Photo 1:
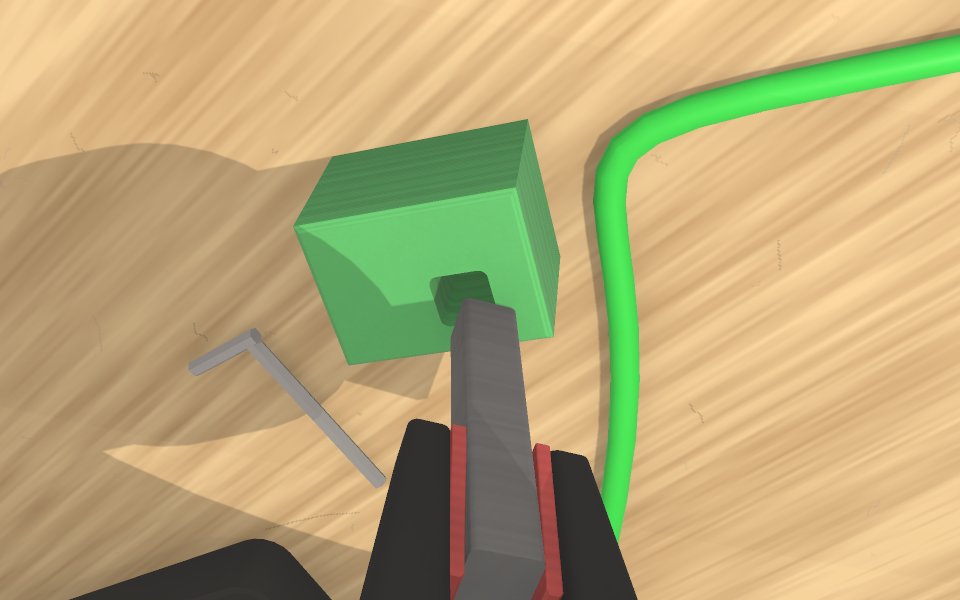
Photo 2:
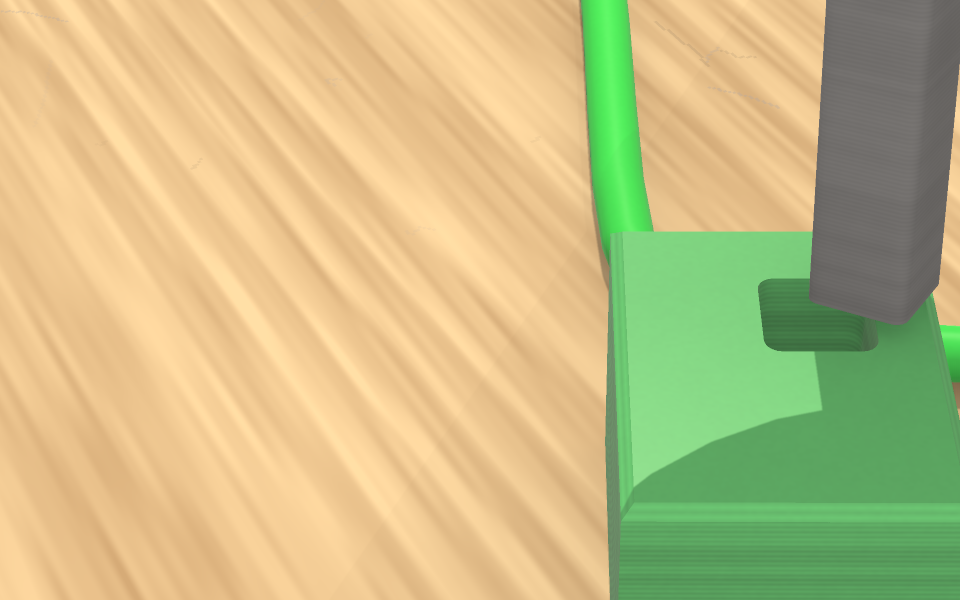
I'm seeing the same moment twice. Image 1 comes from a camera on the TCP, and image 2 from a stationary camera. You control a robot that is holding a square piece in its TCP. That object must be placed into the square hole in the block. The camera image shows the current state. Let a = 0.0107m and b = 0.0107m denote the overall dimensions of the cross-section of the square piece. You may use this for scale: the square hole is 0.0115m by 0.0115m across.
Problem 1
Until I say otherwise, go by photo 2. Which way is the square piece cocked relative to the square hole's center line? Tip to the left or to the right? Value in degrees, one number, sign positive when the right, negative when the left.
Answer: 2
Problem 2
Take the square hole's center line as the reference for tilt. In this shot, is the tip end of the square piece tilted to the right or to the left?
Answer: It's tilted to the right.
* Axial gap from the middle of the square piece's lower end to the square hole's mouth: 1.2 mm
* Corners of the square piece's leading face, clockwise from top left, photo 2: (846, 254), (942, 279), (902, 327), (804, 300)
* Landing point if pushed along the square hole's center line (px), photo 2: (872, 298)
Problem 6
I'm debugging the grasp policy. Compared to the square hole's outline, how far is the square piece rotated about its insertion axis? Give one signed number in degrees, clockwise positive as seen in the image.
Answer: 30°
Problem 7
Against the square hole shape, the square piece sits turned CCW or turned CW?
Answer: CW
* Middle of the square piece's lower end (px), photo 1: (482, 325)
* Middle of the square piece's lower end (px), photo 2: (874, 289)
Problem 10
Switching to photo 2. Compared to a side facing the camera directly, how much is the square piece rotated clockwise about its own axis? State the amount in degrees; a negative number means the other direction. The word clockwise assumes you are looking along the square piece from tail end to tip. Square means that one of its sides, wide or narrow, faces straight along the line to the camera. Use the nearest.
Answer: 21
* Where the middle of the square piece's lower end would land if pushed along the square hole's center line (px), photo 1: (483, 322)
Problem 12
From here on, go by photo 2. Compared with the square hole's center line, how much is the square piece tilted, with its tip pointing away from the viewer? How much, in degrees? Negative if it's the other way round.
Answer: -8
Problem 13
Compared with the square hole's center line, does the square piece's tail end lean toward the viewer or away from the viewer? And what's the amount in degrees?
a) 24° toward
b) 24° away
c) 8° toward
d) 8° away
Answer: d
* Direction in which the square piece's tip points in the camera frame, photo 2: [0.03, 0.85, 0.52]
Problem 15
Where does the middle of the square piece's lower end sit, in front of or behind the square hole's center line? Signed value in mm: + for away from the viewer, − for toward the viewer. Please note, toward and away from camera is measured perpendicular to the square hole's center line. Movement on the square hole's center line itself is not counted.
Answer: 3.5
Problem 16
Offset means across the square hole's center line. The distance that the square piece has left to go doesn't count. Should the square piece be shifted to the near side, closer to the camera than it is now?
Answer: Yes
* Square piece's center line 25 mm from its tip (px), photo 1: (487, 404)
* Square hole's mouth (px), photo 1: (463, 299)
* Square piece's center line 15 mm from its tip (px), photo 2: (884, 159)
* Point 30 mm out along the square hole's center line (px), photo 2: (843, 68)
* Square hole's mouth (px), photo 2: (817, 314)
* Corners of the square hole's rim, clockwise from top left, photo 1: (427, 278), (485, 269), (499, 319), (443, 327)
